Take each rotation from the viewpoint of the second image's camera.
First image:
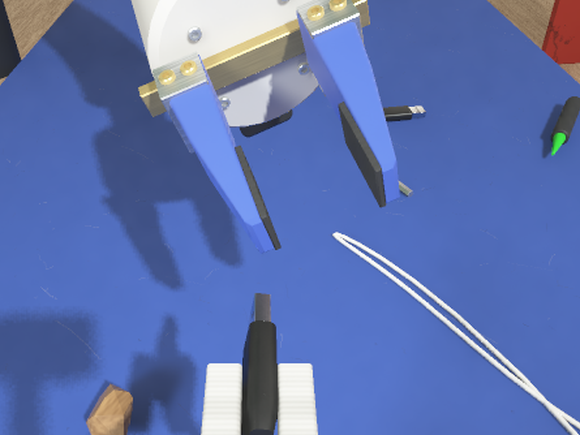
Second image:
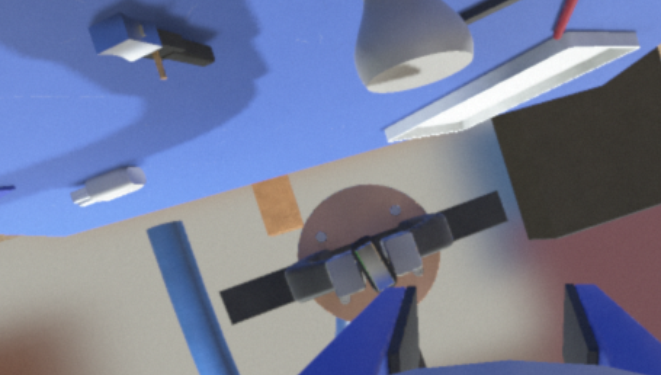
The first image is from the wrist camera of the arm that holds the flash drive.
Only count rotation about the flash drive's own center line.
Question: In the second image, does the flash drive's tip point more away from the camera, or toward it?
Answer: toward
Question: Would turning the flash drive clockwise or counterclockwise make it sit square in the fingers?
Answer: clockwise
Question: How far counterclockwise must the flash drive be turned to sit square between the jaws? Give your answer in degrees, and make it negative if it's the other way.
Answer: -10
